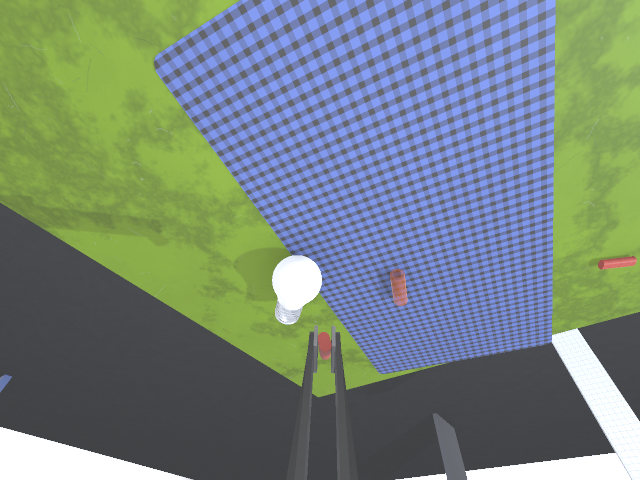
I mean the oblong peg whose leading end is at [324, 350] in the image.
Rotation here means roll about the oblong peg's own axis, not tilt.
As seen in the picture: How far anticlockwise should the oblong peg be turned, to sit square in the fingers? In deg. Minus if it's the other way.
-15.0
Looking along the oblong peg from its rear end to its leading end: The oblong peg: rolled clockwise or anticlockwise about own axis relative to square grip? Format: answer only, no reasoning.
Anticlockwise
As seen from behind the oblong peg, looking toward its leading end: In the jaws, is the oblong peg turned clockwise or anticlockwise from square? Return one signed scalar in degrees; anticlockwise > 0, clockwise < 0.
15.0
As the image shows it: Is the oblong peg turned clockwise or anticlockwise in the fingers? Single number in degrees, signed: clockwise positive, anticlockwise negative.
-15.0
